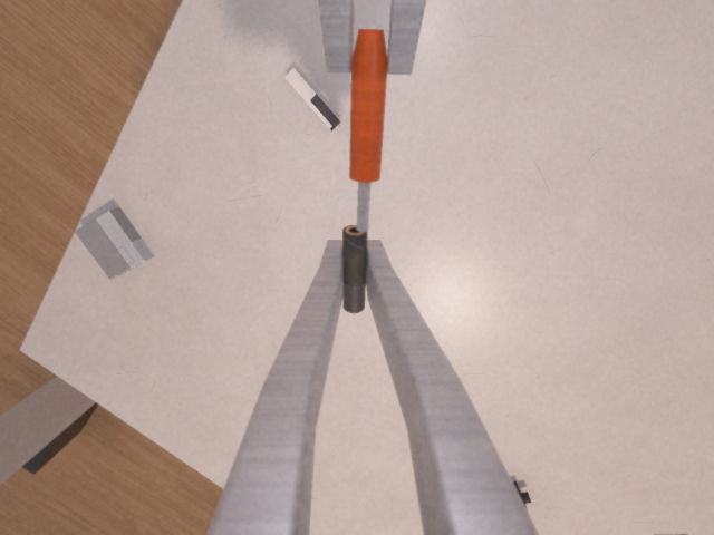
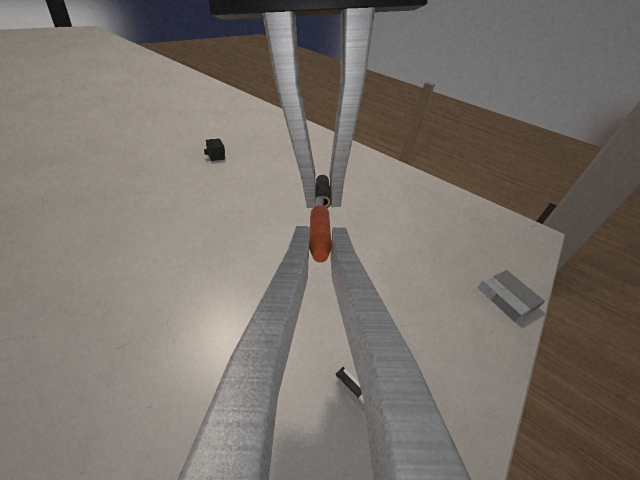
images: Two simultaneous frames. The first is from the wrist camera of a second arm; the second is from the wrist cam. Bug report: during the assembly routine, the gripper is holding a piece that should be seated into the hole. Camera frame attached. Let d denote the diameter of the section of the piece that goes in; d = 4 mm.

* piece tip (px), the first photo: (362, 230)
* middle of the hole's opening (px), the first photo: (355, 230)
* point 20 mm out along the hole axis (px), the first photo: (356, 171)
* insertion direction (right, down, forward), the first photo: [-0.01, 0.84, 0.54]
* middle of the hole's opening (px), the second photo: (323, 201)
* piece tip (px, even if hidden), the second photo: (319, 199)
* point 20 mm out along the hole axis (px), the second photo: (325, 218)
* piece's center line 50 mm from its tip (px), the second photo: (320, 248)
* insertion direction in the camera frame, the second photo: [0.00, -0.51, 0.86]
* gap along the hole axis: 0.9 mm
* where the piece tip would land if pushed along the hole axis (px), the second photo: (319, 198)
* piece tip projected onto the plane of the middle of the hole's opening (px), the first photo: (362, 233)

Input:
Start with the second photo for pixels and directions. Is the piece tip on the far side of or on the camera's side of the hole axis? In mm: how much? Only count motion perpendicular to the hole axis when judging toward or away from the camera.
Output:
camera's side, 2.1 mm

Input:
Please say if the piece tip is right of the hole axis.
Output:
no

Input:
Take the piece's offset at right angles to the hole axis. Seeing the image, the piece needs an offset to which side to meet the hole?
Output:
The right
